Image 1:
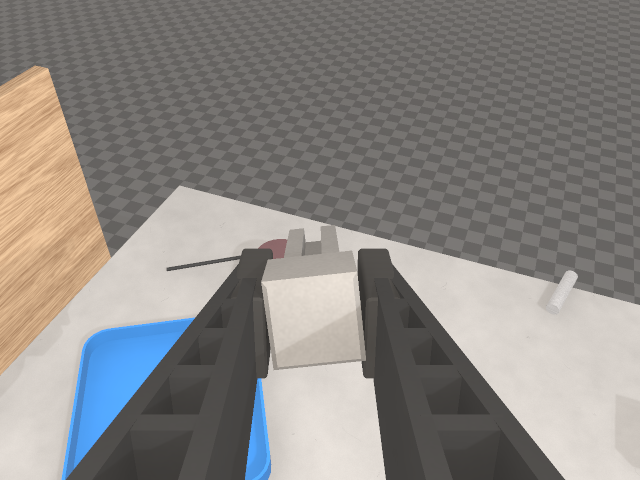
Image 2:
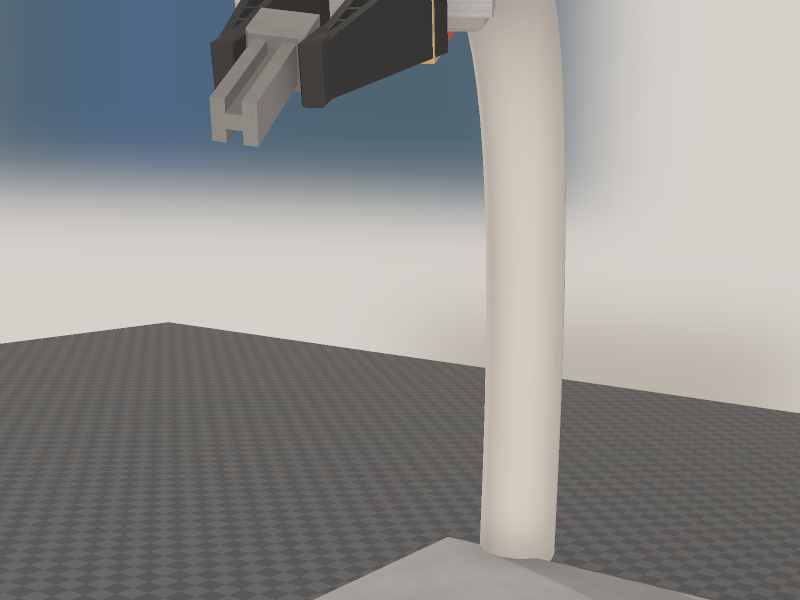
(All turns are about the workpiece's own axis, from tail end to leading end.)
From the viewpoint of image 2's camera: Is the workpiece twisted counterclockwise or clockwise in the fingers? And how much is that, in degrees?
6 deg clockwise

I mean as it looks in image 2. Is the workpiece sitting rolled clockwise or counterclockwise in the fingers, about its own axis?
clockwise
